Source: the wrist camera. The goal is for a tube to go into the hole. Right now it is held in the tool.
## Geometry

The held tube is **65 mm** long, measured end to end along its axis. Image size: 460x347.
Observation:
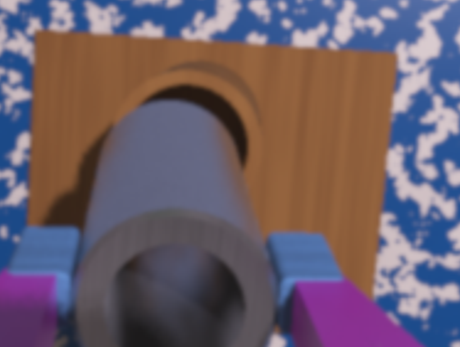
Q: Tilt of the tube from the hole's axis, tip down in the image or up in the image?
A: Up

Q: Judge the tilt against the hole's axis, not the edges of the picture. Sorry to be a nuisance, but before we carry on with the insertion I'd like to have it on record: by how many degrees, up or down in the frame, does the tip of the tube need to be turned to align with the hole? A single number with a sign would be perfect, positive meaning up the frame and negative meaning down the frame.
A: -8°

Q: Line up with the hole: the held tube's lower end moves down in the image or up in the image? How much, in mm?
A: 0 mm

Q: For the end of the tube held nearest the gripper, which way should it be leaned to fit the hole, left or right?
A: left

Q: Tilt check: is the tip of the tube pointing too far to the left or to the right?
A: left
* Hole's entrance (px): (185, 146)
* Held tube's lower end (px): (168, 168)
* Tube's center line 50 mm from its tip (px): (172, 264)
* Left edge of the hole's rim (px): (123, 145)
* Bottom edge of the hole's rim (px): (185, 208)
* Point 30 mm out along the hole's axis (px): (175, 165)

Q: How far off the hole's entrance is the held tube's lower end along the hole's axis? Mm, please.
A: Hard to tell from nearly end-on: roughly 16 to 39 mm. A look from the side would settle it.
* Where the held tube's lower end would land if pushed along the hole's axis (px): (181, 146)
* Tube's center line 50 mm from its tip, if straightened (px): (138, 221)
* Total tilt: 10°
